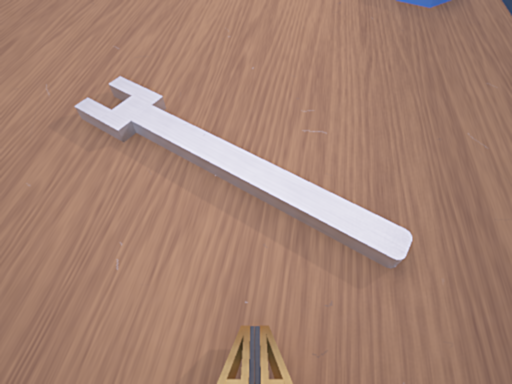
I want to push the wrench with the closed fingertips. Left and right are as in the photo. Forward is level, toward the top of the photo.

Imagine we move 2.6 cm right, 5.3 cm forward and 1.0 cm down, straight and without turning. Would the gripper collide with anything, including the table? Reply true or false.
true

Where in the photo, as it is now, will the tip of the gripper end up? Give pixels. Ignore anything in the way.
(306, 225)

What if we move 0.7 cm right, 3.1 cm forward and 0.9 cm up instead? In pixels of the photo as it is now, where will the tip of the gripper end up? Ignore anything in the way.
(272, 248)
